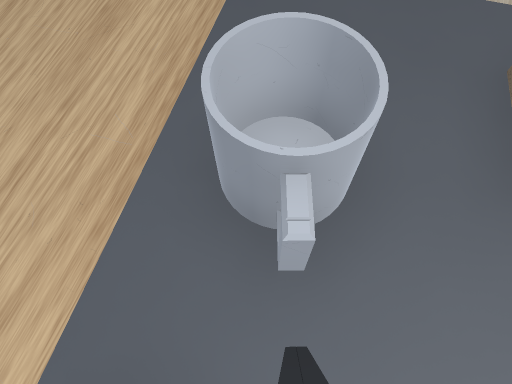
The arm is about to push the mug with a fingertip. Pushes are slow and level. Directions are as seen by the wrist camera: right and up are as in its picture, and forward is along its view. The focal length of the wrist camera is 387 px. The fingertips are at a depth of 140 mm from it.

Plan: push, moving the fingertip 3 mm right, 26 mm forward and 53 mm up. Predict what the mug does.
It slides along with almost no turn.
